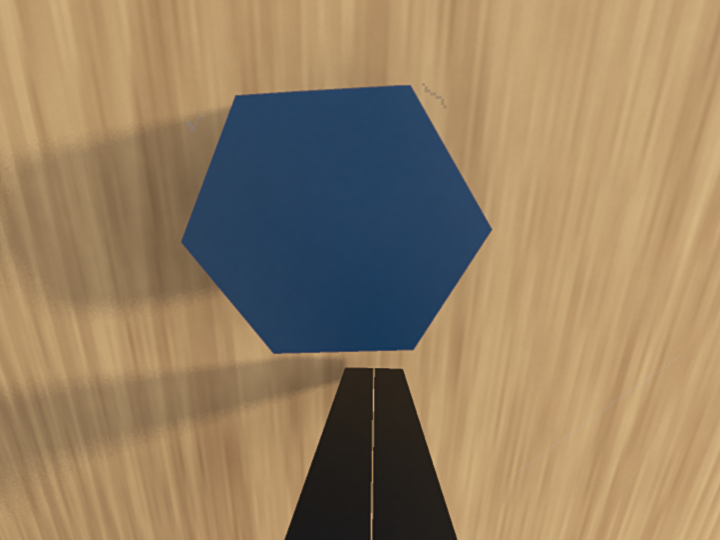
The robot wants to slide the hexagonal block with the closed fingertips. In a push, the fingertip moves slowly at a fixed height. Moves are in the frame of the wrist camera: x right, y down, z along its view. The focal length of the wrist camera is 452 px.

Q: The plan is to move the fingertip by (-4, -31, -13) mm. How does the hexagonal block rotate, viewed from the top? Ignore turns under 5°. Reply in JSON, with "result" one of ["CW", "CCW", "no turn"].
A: {"result": "no turn"}
